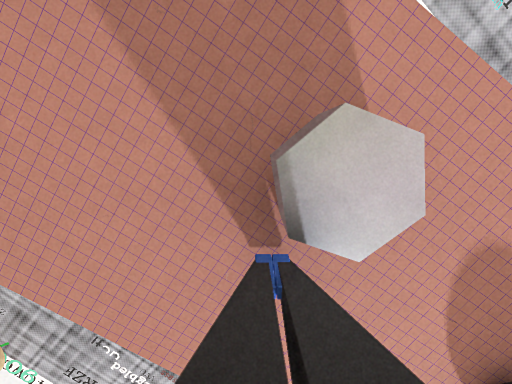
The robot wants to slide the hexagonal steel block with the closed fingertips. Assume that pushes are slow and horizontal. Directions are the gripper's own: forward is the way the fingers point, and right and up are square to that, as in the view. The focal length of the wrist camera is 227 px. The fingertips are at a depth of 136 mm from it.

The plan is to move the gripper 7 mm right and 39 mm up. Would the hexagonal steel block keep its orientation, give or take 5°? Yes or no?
No

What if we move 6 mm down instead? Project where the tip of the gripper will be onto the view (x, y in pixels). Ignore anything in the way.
(271, 267)
